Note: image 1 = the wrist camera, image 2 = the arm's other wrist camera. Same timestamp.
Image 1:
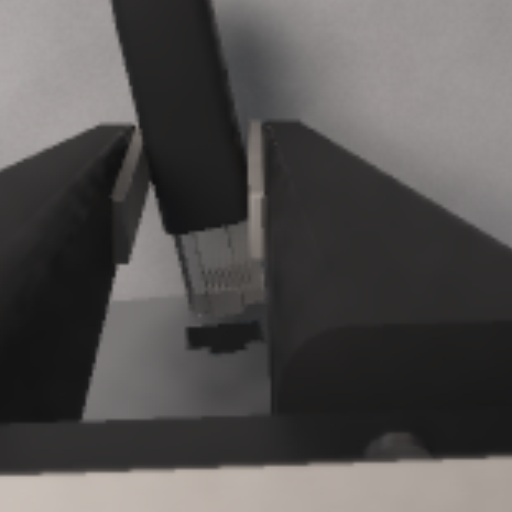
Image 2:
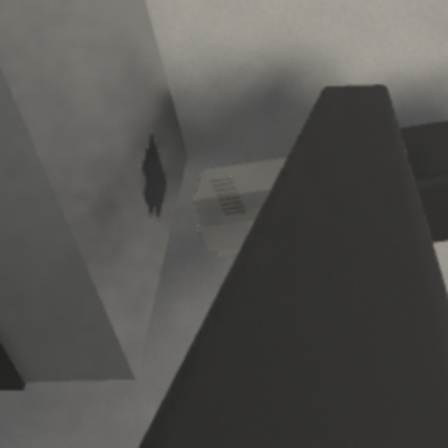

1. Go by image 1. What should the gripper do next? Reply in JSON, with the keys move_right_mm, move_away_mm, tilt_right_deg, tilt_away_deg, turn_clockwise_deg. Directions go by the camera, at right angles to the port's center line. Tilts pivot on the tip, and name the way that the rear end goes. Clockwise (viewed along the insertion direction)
{"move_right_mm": -0.8, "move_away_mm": 7.8, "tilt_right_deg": 10, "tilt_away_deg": 2, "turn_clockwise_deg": -8}
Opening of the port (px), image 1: [225, 334]
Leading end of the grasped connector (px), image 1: [229, 299]
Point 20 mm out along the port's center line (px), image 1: [222, 221]
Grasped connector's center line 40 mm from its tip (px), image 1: [175, 59]
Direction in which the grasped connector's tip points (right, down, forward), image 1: [0.18, 0.96, 0.22]
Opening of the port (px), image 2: [155, 176]
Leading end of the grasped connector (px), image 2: [210, 213]
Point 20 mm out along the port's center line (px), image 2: [280, 172]
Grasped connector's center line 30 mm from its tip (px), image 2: [402, 186]
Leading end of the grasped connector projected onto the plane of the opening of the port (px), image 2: [144, 215]
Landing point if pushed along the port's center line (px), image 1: [230, 358]
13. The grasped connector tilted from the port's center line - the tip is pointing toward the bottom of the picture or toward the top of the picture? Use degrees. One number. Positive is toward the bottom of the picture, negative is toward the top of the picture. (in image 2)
6
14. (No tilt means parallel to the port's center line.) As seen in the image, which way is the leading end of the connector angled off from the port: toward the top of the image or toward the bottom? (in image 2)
bottom
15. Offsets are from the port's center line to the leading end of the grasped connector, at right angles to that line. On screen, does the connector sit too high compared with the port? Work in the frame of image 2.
No
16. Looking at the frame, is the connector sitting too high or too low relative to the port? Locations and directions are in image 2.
Too low
